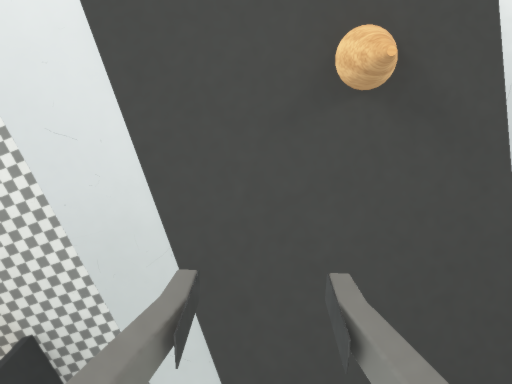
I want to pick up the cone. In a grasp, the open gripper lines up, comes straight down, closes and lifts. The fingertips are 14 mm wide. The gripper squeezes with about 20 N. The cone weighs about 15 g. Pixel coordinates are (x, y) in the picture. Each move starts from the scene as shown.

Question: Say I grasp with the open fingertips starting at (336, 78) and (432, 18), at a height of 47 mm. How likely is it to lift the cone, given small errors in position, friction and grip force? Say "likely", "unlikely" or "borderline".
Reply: likely

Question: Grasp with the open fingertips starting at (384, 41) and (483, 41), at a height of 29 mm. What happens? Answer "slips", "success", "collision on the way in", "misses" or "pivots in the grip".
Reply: collision on the way in

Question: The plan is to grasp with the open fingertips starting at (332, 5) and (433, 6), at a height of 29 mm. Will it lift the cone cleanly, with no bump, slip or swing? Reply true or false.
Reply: false

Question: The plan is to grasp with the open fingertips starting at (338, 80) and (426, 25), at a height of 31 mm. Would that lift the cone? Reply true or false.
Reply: true

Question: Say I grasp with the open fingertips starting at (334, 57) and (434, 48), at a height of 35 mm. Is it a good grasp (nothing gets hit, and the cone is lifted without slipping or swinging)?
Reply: Yes

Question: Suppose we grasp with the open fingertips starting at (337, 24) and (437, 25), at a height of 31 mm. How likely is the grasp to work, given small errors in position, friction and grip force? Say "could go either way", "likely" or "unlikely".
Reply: unlikely
